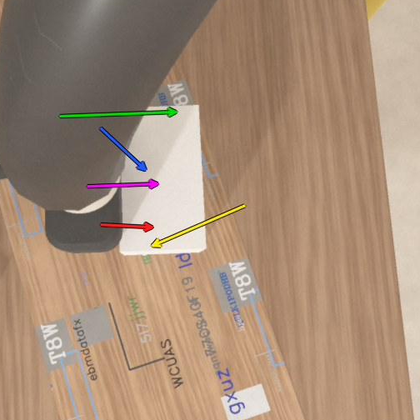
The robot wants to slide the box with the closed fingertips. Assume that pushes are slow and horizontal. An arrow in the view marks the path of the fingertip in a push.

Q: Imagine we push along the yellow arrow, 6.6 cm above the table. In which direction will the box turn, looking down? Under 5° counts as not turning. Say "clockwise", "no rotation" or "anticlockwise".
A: clockwise
